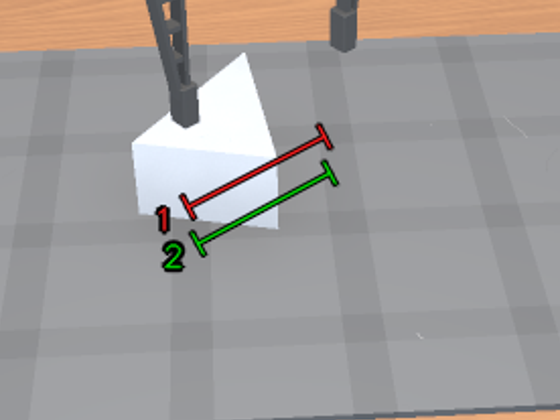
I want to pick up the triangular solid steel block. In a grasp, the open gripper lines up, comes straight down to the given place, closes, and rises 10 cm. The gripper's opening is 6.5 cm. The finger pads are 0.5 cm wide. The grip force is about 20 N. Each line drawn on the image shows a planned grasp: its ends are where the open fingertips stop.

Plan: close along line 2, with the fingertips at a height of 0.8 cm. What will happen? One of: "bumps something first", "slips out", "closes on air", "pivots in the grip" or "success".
slips out
